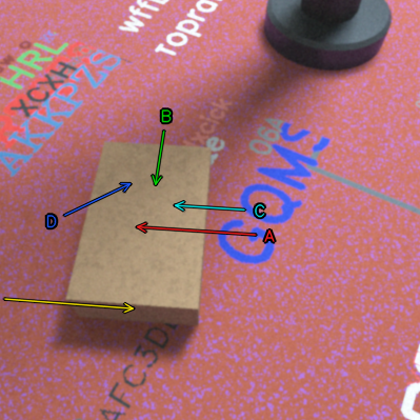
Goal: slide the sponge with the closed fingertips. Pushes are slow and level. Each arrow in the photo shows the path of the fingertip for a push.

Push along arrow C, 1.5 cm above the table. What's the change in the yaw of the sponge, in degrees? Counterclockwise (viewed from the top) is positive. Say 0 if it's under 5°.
12
